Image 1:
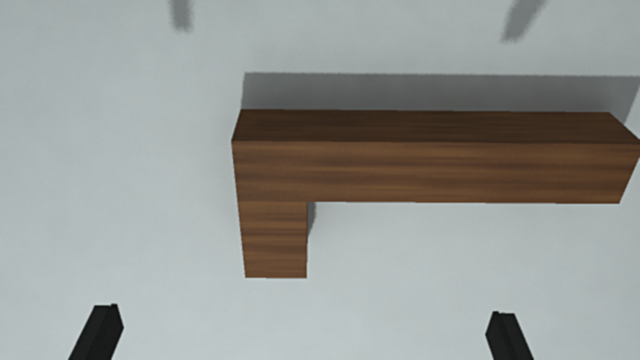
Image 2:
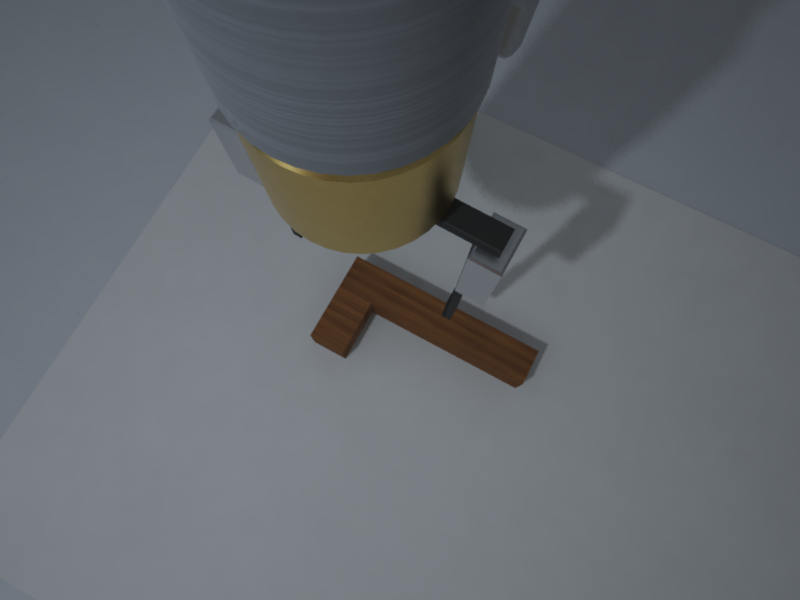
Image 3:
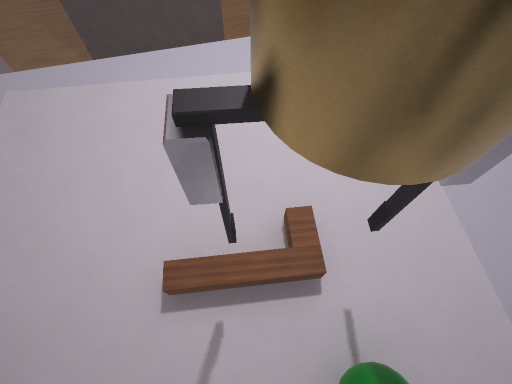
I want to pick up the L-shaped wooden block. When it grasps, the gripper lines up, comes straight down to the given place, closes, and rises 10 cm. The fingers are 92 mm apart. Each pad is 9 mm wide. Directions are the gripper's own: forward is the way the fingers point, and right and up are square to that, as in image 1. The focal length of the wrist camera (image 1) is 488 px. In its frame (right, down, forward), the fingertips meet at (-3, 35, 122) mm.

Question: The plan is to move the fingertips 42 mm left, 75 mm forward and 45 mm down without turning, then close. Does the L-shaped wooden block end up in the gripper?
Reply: No

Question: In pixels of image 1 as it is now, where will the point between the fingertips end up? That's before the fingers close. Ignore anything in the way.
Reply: (209, 249)

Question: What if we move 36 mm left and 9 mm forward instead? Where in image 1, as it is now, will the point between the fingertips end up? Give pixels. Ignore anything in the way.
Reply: (169, 288)
